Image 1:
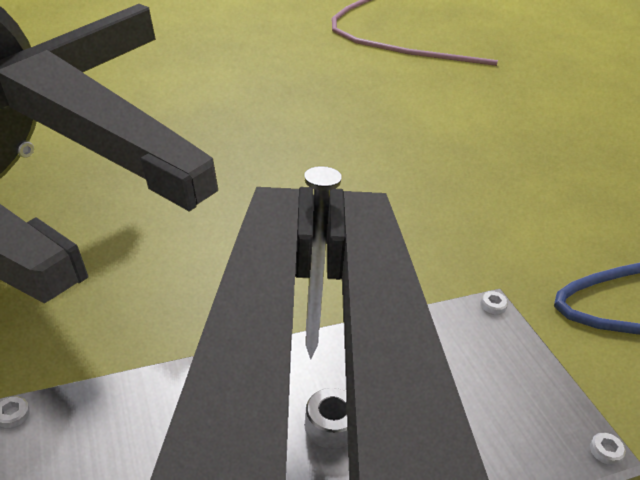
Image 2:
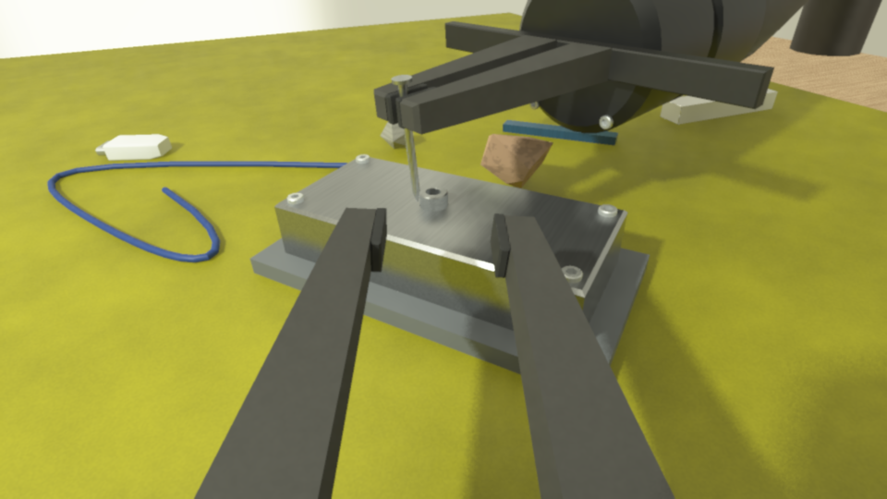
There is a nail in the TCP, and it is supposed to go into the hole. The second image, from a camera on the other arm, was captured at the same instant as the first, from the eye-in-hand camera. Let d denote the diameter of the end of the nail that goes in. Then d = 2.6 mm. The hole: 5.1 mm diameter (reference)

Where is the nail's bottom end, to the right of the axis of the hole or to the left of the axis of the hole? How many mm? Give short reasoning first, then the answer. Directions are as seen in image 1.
Tip at (310, 359), hole at (333, 408)
Gap along the axis ≈ 1.3 mm
Pushed straight in, it lands at (310, 364)
Its miss has a component of 26.8 px to the left
Scale that way ≈ 5.44 px/mm
Offset = 26.8 / 5.44 = 4.9 mm
Answer: 4.9 mm left

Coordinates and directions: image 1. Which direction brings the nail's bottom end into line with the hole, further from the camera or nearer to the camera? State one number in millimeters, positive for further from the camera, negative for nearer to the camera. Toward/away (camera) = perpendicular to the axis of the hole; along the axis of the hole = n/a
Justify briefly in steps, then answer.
Image 1: tip at (310, 359), hole at (333, 408)
Image 2: tip at (417, 201), hole at (433, 191)
Let g be the gap along the axis, d the offset away from image 1's camera, and s the offset to the right in image 1
s ≈ -4.9 mm
In image 1 it looks 8.4 mm out along the axis: 0.62 g + 0.79 d + 0.02 s = 8.4
In image 2 it looks -3.1 mm out along the axis: 0.9 g - 0.25 d + 0.37 s = -3.1
Solving: g = 1.3 mm, d = 9.8 mm
Answer: -9.8

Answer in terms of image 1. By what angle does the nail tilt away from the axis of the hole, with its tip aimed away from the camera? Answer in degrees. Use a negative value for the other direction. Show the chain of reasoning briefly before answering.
Tip at (310, 359)
30 mm back along its center line: (319, 226)
If it were straight, that would be at (319, 233)
The difference has a component of 7.9 px further from the camera
At about 3.75 px/mm, that's 7.9 / 3.75 = 2.1 mm
Its upper end leans asin(2.1 / 30) = 4° that way, so its tip points nearer to the camera
Answer: -4
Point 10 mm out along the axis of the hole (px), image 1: (337, 370)
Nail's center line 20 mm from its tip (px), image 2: (410, 143)
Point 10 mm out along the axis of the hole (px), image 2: (432, 164)
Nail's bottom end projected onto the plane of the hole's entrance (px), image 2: (417, 205)

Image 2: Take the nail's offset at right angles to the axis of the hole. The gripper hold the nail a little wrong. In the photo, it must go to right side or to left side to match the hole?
Right side

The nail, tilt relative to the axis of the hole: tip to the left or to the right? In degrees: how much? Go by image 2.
3° right

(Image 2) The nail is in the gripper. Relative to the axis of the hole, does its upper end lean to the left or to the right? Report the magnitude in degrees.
3° left

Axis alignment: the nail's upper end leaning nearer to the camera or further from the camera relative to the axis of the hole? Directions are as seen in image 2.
Nearer
